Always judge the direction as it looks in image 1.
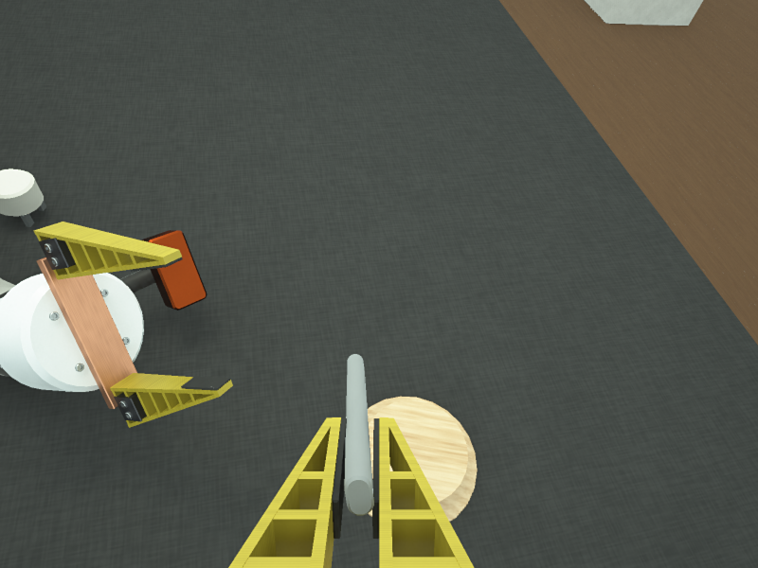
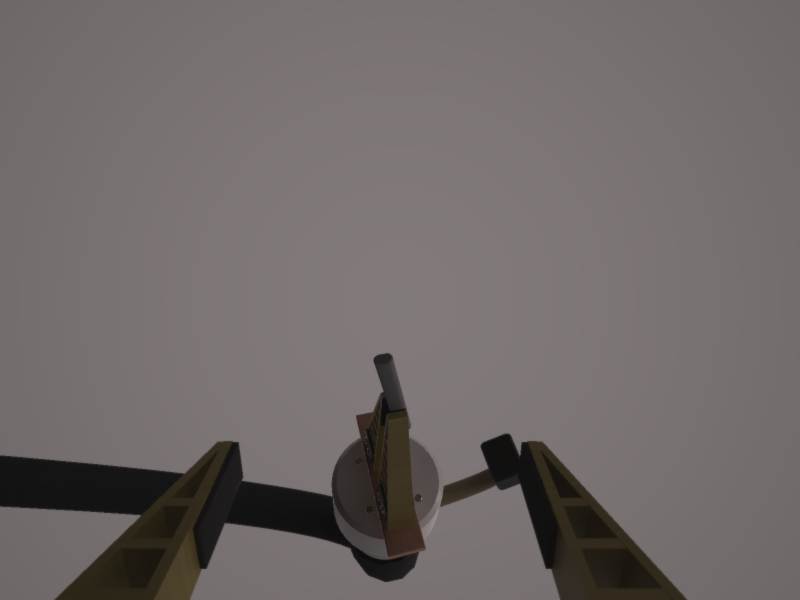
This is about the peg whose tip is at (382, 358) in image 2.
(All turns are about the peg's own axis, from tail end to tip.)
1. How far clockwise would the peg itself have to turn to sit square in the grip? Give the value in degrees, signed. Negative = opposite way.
8
